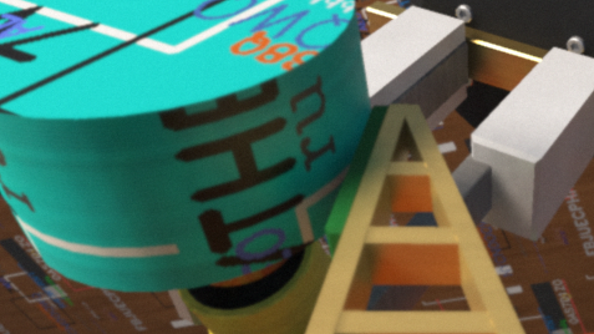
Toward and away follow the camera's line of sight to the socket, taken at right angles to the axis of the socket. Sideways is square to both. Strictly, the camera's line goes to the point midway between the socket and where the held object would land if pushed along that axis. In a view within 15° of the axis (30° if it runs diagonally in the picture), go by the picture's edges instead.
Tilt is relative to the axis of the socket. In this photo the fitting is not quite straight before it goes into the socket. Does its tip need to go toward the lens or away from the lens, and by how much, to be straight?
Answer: Away from the lens, 8°
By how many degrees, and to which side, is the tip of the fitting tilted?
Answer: 11° to the left
